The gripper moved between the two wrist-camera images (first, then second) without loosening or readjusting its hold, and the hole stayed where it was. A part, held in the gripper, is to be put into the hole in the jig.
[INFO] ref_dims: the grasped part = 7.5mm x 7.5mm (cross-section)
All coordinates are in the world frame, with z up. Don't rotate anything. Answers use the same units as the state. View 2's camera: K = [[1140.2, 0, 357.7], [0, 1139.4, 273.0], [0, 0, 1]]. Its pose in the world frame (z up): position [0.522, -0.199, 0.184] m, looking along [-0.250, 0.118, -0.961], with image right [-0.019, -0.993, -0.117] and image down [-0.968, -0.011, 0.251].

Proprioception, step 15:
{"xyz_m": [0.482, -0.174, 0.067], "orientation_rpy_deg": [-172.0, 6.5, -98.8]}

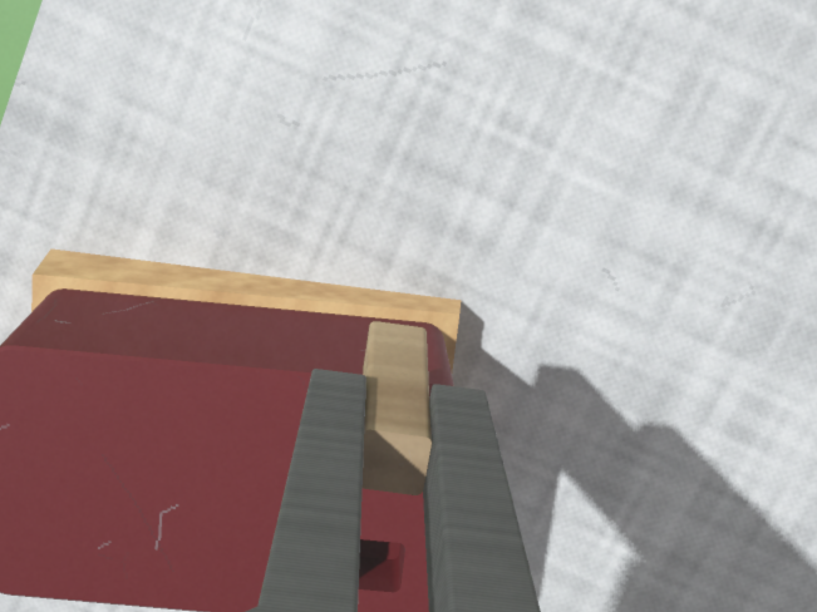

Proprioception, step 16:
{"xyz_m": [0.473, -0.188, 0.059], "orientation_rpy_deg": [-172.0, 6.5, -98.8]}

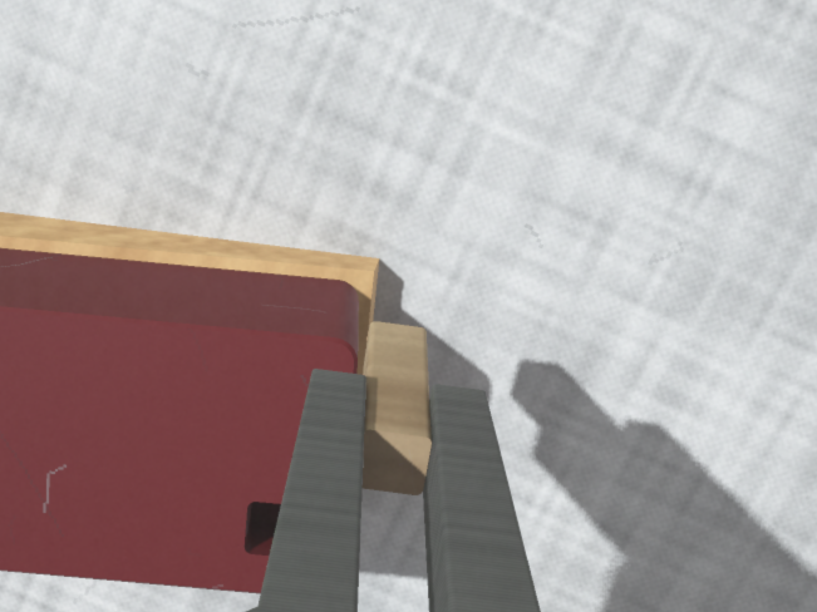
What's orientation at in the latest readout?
[-172.0, 6.5, -98.8]
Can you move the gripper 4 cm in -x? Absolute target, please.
[0.433, -0.188, 0.059]
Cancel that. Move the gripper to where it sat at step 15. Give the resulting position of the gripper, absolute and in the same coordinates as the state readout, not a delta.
[0.482, -0.174, 0.067]
